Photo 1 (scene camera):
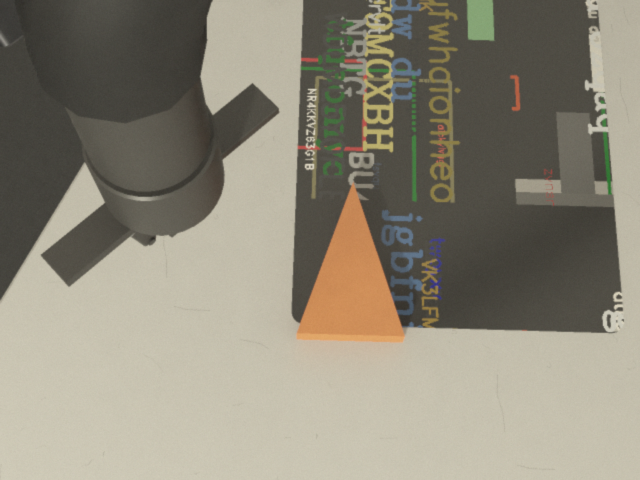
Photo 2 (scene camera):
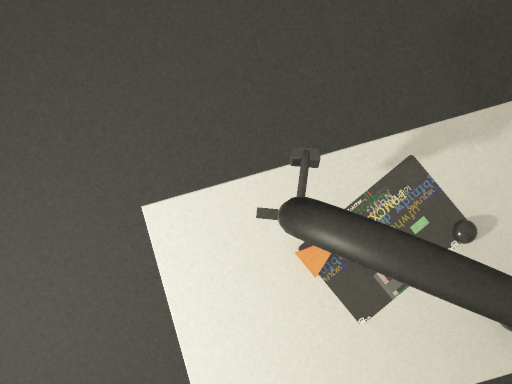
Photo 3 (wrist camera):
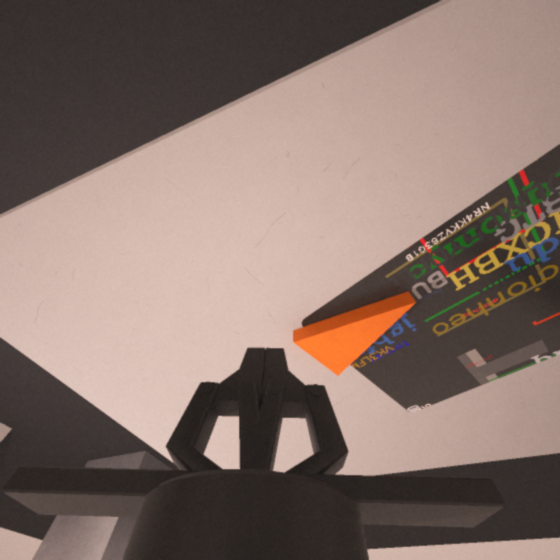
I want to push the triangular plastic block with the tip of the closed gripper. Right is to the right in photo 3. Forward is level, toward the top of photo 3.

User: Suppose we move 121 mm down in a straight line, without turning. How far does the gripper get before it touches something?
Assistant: About 90 mm
